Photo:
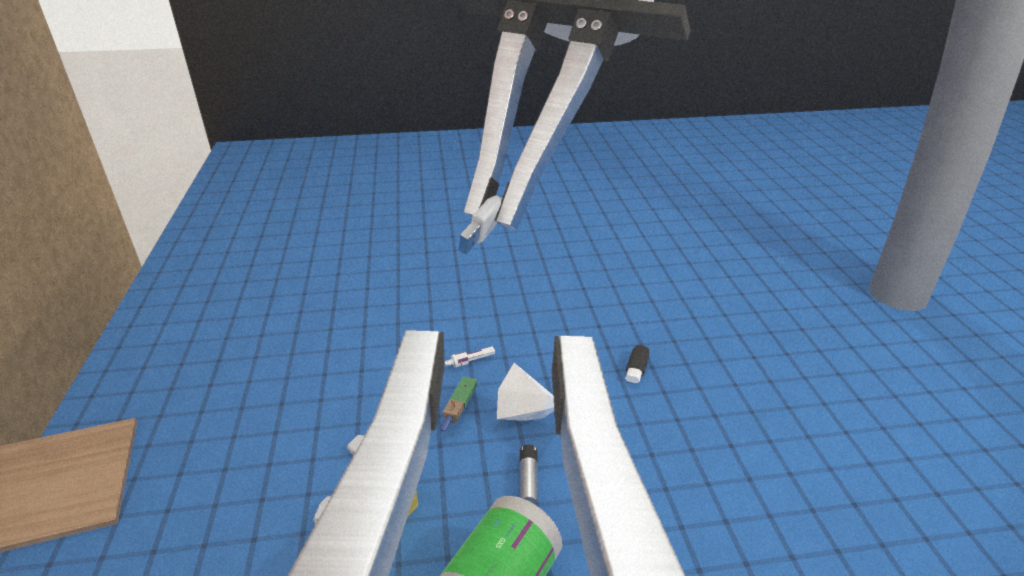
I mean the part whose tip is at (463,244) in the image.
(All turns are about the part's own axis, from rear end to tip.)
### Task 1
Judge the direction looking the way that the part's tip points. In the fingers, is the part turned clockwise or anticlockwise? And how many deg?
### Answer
16.4 degrees anticlockwise
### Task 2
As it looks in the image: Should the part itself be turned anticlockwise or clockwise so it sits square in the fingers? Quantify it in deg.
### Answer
16.4 degrees anticlockwise
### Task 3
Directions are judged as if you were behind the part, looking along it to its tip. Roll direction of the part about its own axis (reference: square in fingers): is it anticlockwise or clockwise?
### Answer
Anticlockwise
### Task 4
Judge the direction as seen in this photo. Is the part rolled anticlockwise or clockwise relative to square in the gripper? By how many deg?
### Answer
16.4 degrees clockwise
